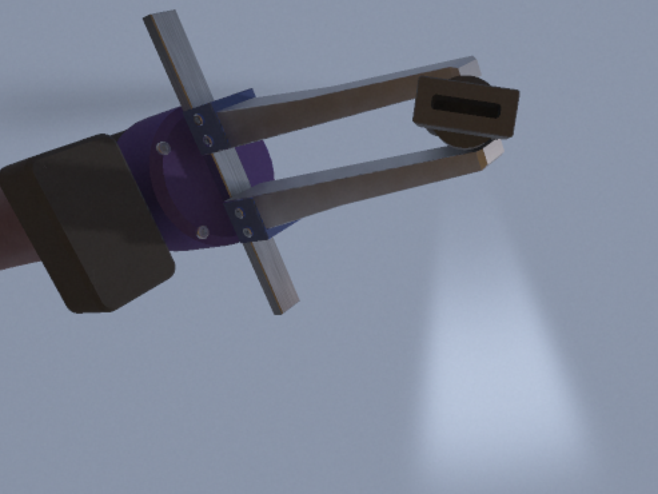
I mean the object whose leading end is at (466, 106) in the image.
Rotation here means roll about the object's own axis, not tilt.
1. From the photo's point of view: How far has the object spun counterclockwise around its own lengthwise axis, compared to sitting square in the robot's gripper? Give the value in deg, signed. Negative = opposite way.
-27
